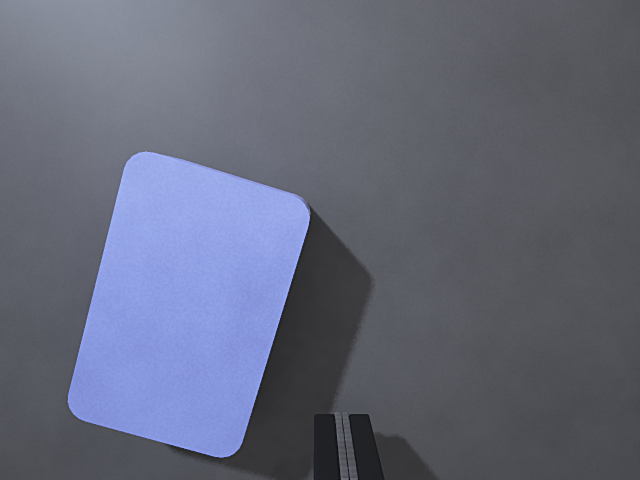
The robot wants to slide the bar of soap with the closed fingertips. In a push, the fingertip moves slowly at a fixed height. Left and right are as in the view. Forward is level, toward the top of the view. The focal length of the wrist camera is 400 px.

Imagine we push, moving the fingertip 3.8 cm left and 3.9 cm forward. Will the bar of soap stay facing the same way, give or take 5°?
Yes.
